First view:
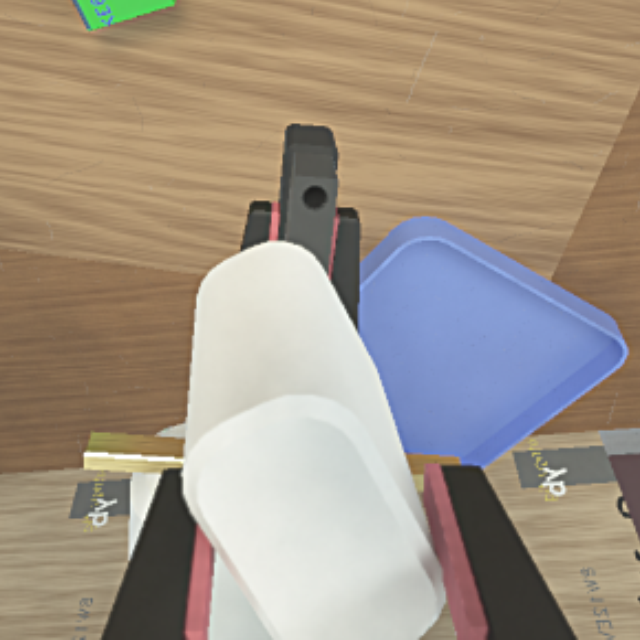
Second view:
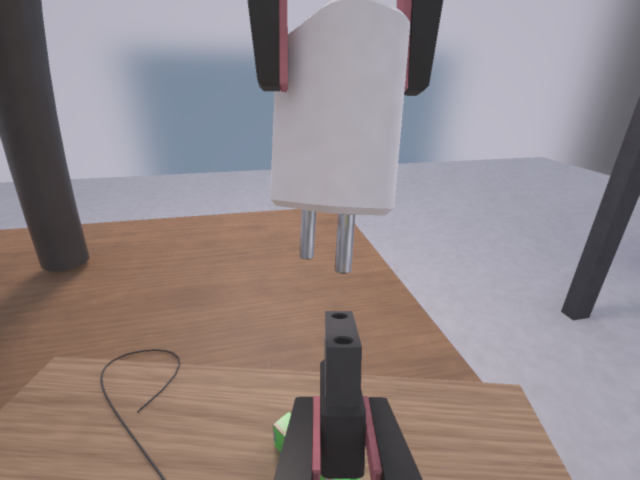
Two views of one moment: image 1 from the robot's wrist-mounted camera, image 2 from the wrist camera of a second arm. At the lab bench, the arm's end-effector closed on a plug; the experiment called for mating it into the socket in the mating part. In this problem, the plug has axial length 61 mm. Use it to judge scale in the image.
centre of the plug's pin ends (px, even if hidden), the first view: (284, 299)
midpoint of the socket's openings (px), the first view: (310, 239)
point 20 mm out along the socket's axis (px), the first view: (315, 281)
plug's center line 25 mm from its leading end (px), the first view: (294, 373)
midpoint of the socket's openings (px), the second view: (341, 326)
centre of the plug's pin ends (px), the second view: (323, 265)
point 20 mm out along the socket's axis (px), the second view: (342, 261)
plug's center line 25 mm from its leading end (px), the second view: (328, 174)
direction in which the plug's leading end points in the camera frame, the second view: [-0.06, 0.99, 0.13]
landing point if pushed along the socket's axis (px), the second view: (322, 332)
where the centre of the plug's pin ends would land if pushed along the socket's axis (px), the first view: (282, 255)
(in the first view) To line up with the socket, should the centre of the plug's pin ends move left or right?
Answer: right
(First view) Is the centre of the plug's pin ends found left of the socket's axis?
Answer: yes
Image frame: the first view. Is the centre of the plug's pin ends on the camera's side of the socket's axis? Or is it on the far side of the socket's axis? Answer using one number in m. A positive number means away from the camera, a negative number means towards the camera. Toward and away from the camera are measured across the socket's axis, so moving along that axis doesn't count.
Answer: 0.003
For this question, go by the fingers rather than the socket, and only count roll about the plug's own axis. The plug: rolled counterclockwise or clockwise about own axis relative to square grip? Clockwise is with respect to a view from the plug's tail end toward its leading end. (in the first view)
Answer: counterclockwise
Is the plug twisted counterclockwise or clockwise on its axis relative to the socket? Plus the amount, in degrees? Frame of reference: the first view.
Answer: 32° counterclockwise
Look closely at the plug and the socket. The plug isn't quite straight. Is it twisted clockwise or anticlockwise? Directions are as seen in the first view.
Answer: anticlockwise
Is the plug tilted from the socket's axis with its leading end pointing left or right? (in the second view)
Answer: left
